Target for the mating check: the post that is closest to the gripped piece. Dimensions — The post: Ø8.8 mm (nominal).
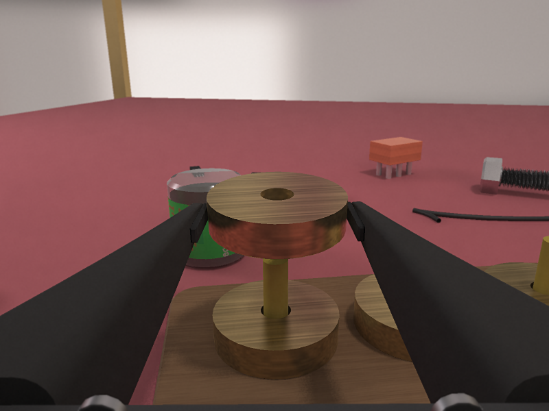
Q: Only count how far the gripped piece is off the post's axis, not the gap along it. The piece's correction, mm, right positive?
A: -0.7 mm

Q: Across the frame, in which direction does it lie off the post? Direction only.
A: right

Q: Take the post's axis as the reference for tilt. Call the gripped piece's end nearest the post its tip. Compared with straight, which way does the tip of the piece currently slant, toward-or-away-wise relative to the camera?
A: Away from the camera

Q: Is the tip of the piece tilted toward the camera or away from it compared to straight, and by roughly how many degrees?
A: Away from the camera, 4°

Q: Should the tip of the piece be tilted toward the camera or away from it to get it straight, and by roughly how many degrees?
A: Toward the camera, 4°
